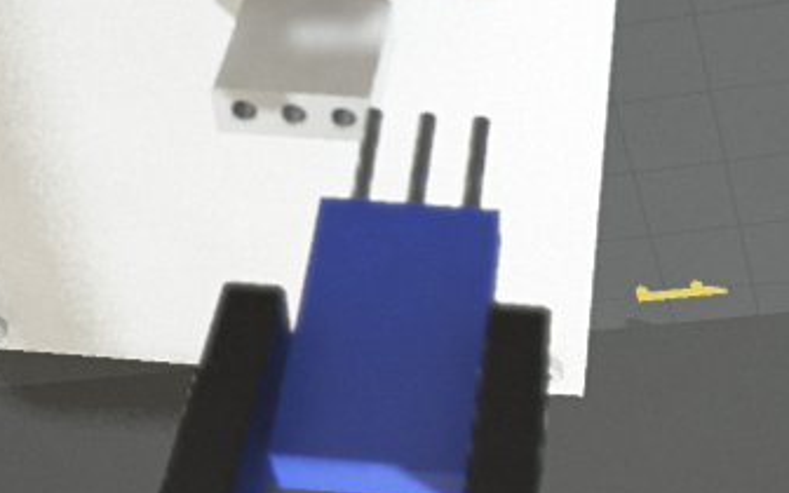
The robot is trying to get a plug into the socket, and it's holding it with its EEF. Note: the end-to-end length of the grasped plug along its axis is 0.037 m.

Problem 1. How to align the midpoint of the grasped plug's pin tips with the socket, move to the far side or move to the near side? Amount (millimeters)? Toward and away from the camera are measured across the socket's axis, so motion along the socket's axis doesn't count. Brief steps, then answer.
Tip at (427, 117), socket at (292, 116)
Gap along the axis ≈ 5.0 mm
Pushed straight in, it lands at (434, 82)
Its miss has a component of 65.8 px to the near side
Scale that way ≈ 7.42 px/mm
Offset = 65.8 / 7.42 = 8.9 mm
Final answer: Far side, 8.9 mm
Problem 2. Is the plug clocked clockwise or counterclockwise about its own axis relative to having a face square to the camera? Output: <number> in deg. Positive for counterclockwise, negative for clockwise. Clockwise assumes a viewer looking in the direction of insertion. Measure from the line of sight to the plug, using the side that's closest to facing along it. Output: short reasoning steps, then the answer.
Across its tip, its midline runs from (365, 112) to (490, 121)
Square to the camera, that would run from (365, 107) to (490, 126)
So it's rolled about 8° counterclockwise
Final answer: 8
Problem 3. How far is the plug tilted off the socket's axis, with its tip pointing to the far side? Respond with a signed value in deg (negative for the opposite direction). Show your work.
Tip at (427, 117)
30 mm back along its center line: (384, 406)
If it were straight, that would be at (379, 367)
The difference has a component of 42.5 px to the far side
At about 7.44 px/mm, that's 42.5 / 7.44 = 5.7 mm
Its rear end leans asin(5.7 / 30) = 11° that way, so its tip points to the near side
Final answer: -11
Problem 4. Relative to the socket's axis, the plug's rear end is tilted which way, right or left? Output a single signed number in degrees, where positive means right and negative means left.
3
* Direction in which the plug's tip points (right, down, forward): [0.09, -0.82, 0.57]
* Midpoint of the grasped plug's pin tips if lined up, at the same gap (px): (282, 150)
